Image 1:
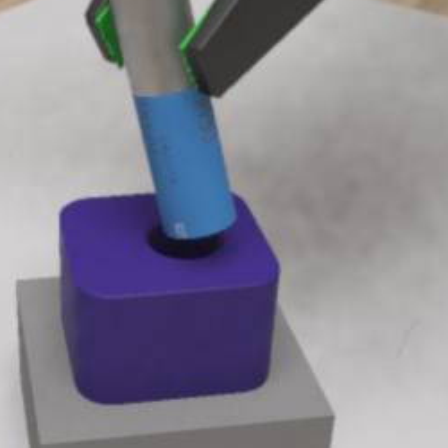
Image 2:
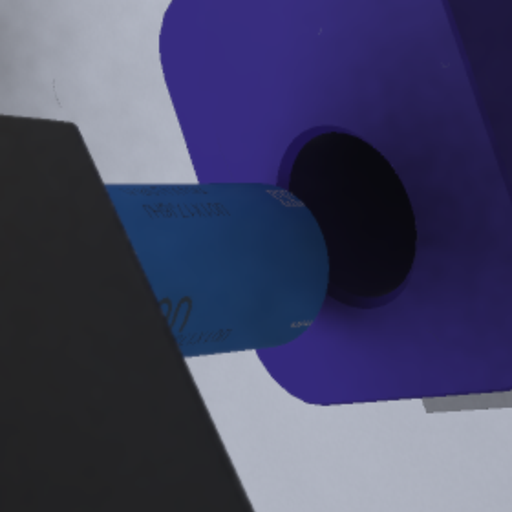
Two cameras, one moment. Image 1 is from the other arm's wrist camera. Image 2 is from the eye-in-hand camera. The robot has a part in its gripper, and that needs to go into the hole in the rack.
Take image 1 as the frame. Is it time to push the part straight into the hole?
Not yet. Swing the part's back end 14.9° to the right and 10.4° toward the viewer, pivoting on its tip. Move the part 3.2 mm to the left and 4.4 mm away from the viewer. Then guide it straight in.
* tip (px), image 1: x=200, y=224
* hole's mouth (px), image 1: x=183, y=236
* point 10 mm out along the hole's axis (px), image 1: x=185, y=194
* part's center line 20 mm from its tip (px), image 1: x=178, y=128
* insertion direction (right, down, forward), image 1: [0.02, 0.87, 0.49]
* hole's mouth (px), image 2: x=343, y=217
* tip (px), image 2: x=262, y=264
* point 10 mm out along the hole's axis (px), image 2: x=258, y=248
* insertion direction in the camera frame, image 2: [0.83, -0.22, 0.51]
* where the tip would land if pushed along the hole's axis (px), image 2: x=311, y=246
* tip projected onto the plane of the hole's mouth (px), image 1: x=198, y=250

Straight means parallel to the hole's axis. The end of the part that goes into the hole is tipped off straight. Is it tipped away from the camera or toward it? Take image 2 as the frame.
away

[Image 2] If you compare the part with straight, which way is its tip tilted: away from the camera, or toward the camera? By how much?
Away from the camera, 15.0 degrees
